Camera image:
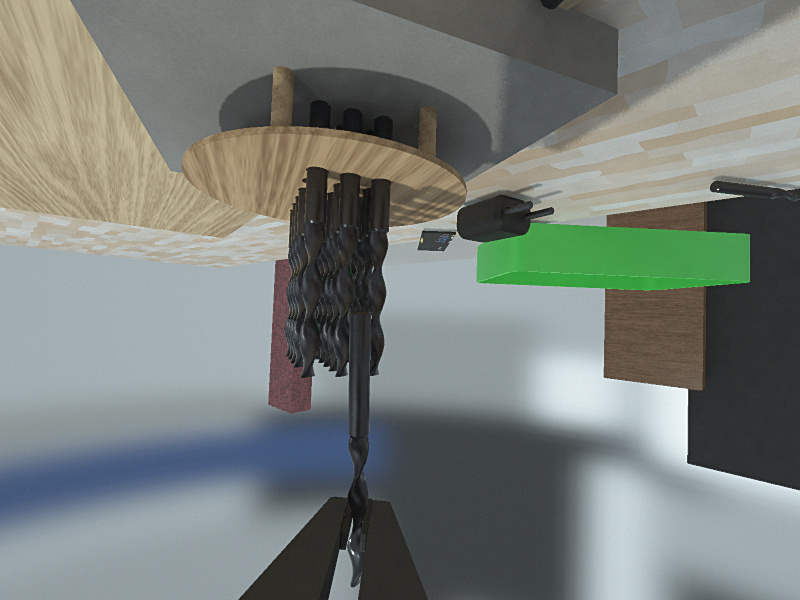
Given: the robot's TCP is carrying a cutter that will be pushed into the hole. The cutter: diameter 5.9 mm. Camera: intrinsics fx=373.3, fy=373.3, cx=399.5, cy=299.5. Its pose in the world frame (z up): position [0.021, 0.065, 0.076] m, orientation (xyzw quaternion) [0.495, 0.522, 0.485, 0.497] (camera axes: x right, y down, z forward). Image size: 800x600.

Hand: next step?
Swing the cutter's tail end 2 degrees to the left and 5 degrees nearer to the camera, pivoting on its leading end. Move the cutter 16 mm to the left and 14 mm further from the camera. Then push it straight in.
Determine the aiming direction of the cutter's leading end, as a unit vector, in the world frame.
[-0.09, -0.02, -1.00]
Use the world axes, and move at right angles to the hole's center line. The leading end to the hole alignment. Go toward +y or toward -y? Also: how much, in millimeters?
-y, 18 mm
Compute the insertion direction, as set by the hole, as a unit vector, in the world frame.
[0.00, 0.00, -1.00]
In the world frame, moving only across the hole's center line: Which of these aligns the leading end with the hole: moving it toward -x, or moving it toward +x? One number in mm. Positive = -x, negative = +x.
-11
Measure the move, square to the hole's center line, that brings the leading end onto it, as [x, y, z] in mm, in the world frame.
[10.9, -17.5, 0.0]
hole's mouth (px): [312, 181]
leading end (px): [360, 311]
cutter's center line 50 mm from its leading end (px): [358, 485]
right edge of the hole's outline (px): [322, 182]
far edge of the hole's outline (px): [312, 184]
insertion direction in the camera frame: [0.04, -1.00, 0.04]
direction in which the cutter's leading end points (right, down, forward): [0.02, -1.00, -0.05]
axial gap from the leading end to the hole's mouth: 40 mm
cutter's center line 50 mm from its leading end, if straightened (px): [352, 493]
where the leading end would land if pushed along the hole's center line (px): [366, 170]
